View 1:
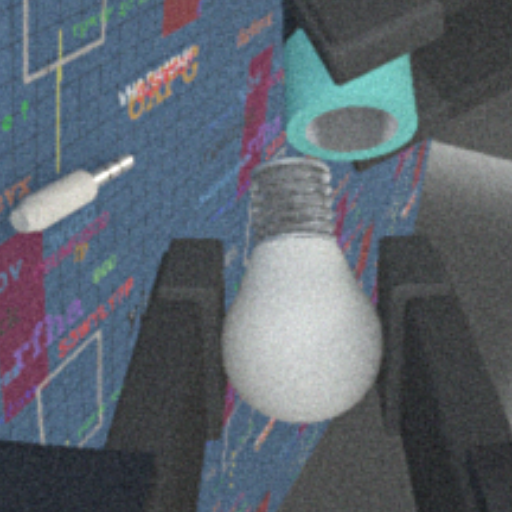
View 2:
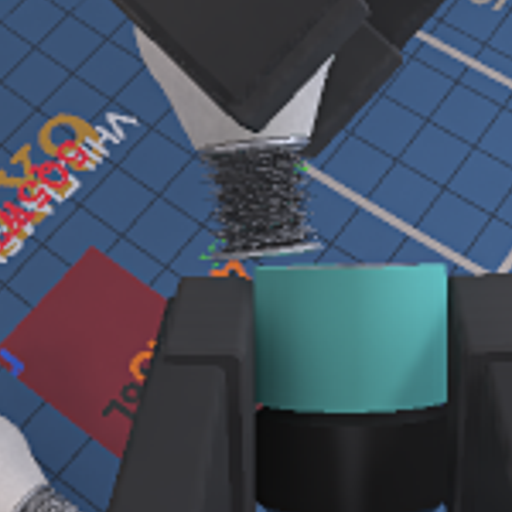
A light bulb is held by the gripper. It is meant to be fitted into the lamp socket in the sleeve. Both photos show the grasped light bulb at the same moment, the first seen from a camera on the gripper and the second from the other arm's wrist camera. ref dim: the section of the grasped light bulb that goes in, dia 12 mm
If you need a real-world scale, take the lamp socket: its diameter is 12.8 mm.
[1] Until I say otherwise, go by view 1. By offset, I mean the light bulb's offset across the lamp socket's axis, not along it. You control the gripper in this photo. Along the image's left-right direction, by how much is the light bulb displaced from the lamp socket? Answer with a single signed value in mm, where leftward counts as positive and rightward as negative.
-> +9 mm
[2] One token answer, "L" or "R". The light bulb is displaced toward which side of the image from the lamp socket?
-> L
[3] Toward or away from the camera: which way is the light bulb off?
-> Away from the camera
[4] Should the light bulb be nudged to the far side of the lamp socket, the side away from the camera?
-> No
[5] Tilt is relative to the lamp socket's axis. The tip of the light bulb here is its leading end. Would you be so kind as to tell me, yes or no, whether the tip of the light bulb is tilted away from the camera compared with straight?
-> No
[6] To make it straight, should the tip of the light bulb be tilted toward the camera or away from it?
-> The tip should be tilted 7° away from the camera.
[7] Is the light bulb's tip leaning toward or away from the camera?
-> It's leaning toward the camera.
